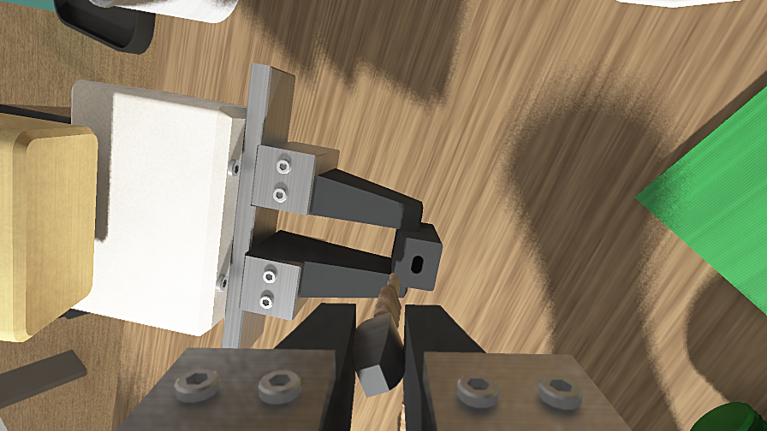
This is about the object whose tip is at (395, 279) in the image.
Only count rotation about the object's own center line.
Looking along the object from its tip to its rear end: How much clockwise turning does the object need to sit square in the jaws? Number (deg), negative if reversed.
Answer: -21.5
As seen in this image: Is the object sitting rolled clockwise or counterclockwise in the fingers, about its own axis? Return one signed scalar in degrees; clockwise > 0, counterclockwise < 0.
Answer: -21.5
